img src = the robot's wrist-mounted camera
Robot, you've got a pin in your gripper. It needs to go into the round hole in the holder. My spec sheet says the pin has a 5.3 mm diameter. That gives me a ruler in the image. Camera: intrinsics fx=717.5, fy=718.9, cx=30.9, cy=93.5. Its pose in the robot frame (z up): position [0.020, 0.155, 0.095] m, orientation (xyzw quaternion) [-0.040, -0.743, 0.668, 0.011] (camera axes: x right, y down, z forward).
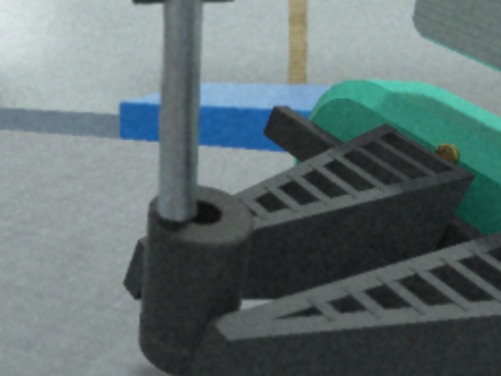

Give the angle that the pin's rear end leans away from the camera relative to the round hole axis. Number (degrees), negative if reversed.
12
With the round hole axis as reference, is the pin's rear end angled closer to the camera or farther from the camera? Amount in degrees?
Farther, 12 degrees
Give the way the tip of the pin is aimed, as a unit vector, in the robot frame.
[0.00, -0.13, -0.99]
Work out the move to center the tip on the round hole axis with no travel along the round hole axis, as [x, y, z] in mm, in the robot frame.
[-3.7, -0.6, 0.2]
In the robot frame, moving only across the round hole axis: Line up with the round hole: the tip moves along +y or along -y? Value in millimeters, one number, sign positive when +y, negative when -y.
-1
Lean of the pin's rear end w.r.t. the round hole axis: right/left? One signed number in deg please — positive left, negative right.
4
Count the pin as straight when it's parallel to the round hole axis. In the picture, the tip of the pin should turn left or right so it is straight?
left
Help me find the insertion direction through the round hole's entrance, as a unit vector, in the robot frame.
[0.00, -0.35, -0.94]
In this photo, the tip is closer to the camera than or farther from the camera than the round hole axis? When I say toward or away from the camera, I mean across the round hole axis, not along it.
Closer
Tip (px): (176, 212)
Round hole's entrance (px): (200, 212)
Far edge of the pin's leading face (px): (178, 205)
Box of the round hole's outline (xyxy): [178, 200, 222, 225]
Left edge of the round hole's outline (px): (178, 209)
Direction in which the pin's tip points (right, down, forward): [0.02, 0.97, 0.24]
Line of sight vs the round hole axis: 55 degrees
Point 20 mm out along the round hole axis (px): (215, 85)
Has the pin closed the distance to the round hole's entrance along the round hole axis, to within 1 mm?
Yes
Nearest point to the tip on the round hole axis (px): (201, 208)
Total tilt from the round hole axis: 13 degrees
